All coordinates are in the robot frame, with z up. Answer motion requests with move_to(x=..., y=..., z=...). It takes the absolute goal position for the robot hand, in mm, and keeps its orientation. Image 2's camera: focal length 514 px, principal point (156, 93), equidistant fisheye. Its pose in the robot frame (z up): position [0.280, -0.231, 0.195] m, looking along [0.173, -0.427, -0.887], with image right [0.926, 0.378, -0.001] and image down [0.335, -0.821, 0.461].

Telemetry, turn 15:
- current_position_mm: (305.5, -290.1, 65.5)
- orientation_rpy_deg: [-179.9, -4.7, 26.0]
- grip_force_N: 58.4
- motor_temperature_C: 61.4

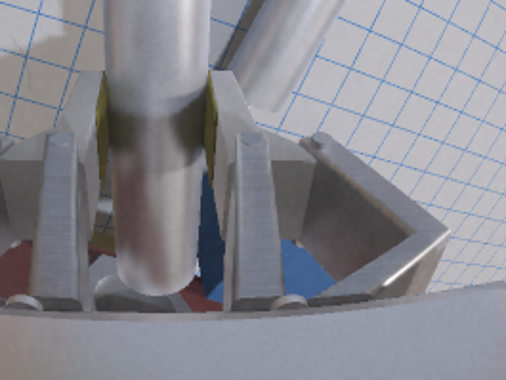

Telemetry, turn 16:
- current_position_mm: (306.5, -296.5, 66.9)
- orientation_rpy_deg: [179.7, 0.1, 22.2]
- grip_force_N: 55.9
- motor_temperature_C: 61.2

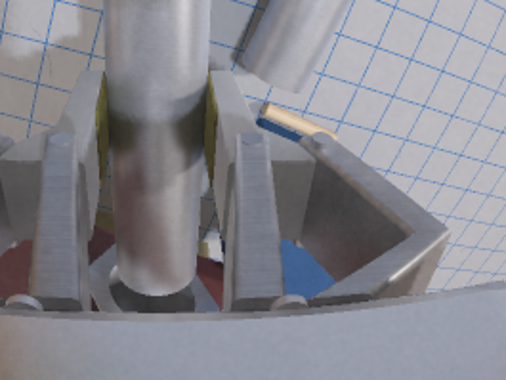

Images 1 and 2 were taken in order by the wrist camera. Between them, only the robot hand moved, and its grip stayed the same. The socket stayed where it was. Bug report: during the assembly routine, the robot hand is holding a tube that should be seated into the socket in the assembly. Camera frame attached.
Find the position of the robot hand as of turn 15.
(305.5, -290.1, 65.5)
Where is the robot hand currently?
(306.5, -296.5, 66.9)
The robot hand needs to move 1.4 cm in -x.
move_to(x=292.5, y=-296.5, z=66.9)
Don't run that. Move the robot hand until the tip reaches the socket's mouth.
move_to(x=308.6, y=-304.9, z=71.6)
